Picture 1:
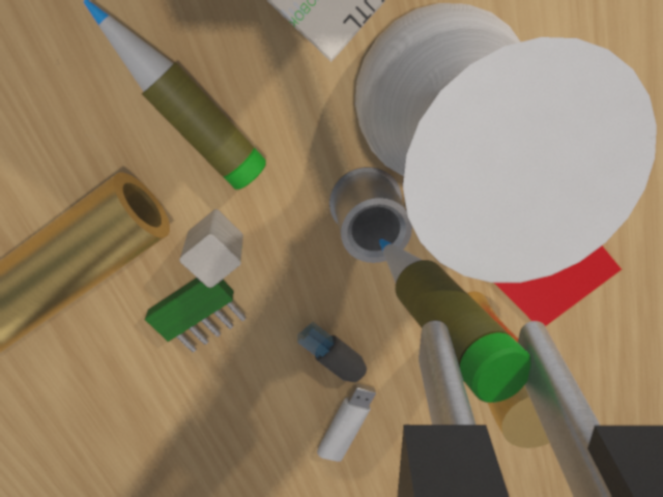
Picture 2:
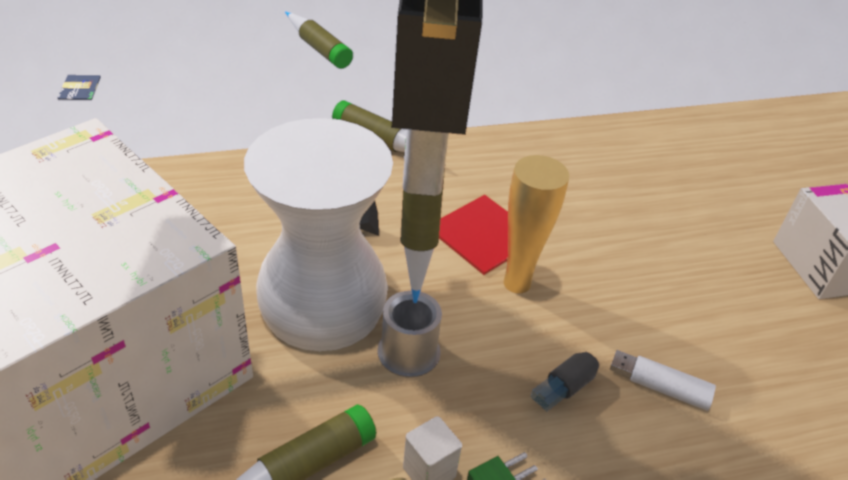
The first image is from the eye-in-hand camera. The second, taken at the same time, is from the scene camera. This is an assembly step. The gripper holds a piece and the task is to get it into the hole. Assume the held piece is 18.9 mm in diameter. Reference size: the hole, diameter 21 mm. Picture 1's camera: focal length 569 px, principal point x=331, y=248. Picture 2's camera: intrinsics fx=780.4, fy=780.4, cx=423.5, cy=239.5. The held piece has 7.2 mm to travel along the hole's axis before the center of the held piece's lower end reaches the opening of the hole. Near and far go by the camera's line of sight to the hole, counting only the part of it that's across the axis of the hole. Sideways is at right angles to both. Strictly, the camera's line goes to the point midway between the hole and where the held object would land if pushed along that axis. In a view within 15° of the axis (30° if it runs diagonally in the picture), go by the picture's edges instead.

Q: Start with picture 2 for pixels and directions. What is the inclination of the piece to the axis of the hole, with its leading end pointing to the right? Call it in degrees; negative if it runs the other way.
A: +1
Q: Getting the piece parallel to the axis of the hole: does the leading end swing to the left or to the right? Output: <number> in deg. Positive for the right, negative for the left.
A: -1
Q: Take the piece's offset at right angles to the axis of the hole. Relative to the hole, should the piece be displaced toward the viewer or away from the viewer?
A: Toward the viewer
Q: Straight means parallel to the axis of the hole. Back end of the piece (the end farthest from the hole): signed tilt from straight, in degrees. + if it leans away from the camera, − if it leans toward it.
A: 12°
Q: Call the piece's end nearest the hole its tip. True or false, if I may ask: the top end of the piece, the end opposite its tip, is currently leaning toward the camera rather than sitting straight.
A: False
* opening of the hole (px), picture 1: x=376, y=231
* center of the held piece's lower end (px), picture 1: x=381, y=240
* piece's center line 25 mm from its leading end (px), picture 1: x=406, y=268
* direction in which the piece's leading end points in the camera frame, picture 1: [-0.30, -0.43, 0.85]
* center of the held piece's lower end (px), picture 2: x=415, y=301
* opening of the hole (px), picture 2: x=412, y=312
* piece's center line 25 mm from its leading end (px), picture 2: x=418, y=260
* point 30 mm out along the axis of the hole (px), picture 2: x=416, y=271
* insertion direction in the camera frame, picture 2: [-0.07, 0.73, 0.68]
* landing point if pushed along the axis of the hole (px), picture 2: x=414, y=311
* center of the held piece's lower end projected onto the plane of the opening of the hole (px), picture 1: x=378, y=233
